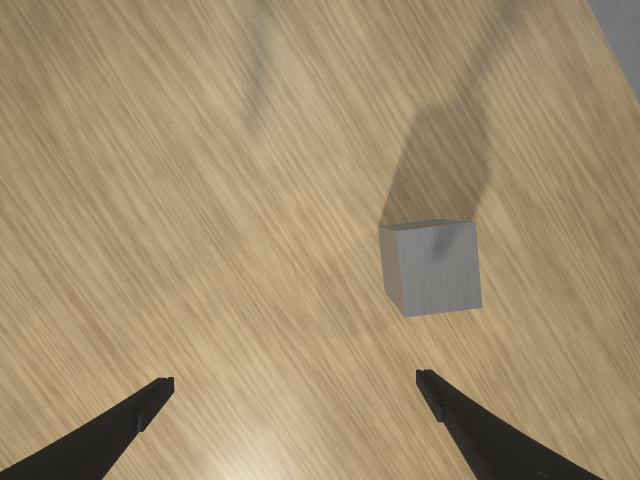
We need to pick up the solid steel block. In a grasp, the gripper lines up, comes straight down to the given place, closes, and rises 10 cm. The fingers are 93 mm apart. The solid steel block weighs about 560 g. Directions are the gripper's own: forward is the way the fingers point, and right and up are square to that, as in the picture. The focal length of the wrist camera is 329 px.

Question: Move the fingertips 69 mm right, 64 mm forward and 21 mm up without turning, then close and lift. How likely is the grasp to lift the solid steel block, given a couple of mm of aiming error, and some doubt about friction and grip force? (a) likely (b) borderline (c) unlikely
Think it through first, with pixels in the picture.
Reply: Open fingertips: (341, 286) and (502, 281)
Their height above the table: 13 mm
Way in: clear.
The fingers overlap it by 33 mm from their tips.
Width at the pads: 37 mm
Once gripped, the pads press on it about 5° from head-on.
Weight: about 560 g
Center of mass: (423, 262), 14 mm horizontally from the middle of where it's gripped
The pads can hold that.
Answer: a
